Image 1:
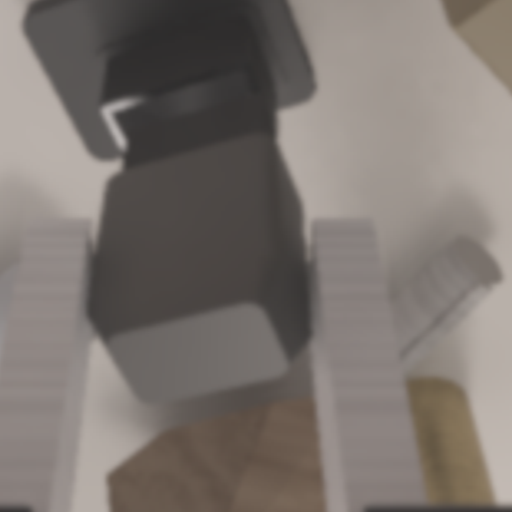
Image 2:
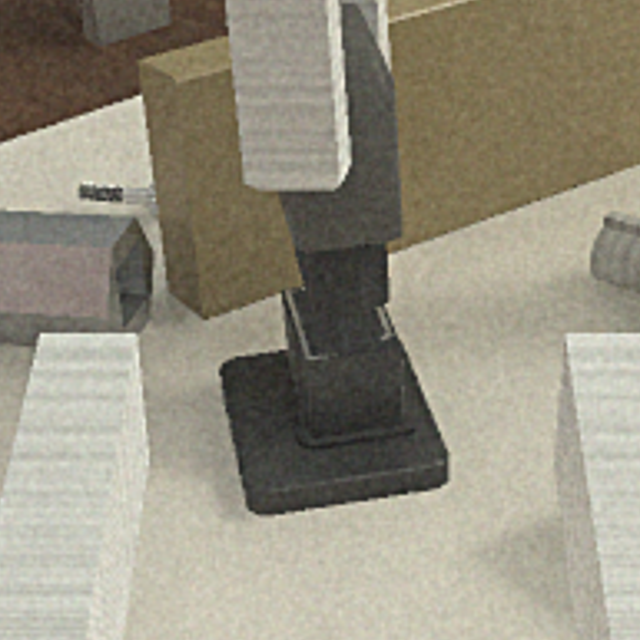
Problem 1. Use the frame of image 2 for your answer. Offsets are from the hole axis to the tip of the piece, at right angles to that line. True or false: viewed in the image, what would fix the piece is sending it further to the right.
False

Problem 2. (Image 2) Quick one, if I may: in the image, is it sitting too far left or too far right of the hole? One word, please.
right

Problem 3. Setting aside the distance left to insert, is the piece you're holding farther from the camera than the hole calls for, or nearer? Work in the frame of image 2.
Farther

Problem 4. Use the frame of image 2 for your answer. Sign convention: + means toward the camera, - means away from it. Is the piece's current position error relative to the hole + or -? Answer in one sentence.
The error is -.
